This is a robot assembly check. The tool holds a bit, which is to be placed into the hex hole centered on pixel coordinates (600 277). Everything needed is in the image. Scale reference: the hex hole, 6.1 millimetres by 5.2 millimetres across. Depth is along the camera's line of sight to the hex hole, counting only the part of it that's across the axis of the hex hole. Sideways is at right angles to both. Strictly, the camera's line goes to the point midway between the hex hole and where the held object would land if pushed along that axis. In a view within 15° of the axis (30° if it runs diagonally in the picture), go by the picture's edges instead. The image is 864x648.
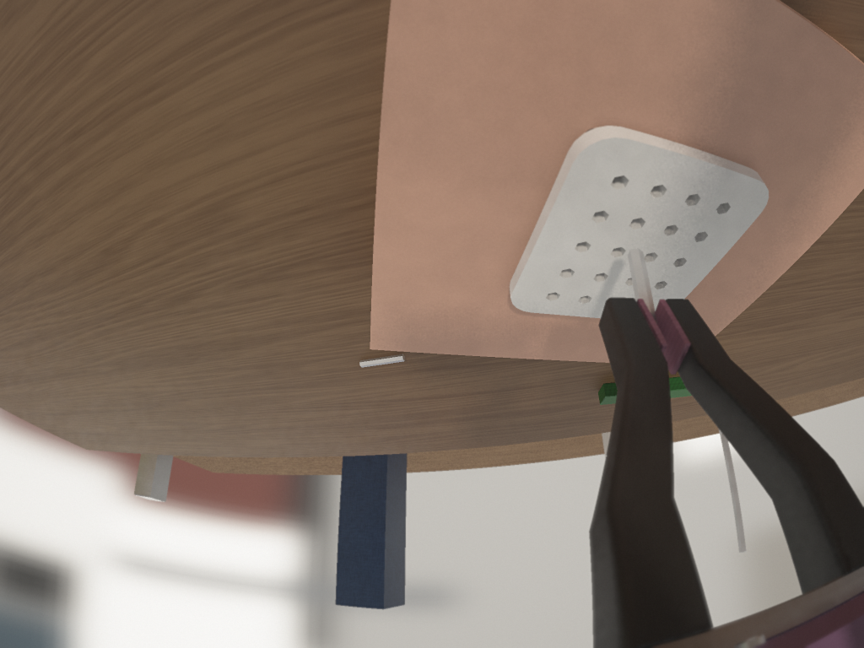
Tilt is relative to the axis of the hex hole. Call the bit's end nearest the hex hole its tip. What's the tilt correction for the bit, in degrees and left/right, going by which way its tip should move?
5.8° left

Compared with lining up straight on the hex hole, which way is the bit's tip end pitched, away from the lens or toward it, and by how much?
Away from the lens, 4.3°

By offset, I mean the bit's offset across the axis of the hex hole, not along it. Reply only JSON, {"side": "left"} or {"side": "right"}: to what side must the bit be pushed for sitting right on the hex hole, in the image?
{"side": "left"}

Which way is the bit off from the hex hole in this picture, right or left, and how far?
Right, 14.7 mm

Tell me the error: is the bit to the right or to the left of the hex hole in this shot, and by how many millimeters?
To the right, 14.7 millimeters

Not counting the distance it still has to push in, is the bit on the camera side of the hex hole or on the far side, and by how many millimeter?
On the camera side, 20.5 mm.

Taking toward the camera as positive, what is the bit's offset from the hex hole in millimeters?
20.5 mm

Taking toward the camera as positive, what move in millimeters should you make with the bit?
-20.5 mm
